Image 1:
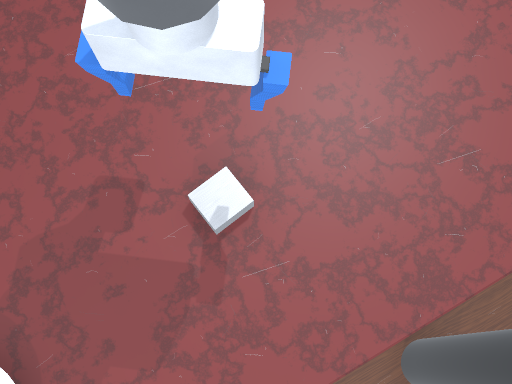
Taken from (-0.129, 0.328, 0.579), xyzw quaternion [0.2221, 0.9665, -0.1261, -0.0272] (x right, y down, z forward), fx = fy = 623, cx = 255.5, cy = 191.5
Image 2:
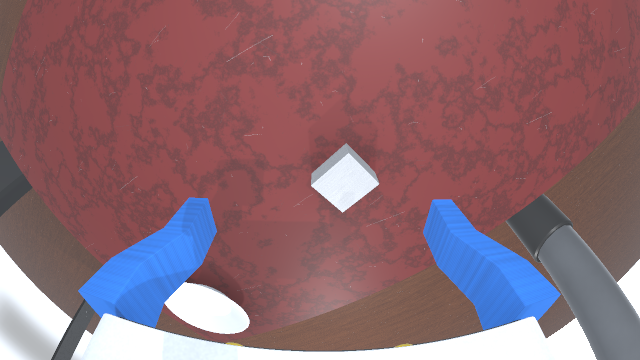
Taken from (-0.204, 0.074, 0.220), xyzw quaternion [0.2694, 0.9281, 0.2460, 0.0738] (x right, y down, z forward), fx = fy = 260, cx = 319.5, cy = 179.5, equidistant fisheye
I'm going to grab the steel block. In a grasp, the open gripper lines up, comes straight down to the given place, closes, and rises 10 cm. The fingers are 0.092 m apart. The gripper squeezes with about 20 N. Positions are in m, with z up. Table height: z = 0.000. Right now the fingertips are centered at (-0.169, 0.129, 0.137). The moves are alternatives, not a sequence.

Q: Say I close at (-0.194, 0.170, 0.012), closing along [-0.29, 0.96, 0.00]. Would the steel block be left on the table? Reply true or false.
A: true

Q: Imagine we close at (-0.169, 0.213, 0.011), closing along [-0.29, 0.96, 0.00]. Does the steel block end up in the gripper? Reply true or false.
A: false

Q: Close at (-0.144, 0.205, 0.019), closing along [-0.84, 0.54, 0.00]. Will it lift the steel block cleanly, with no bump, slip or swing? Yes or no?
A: No
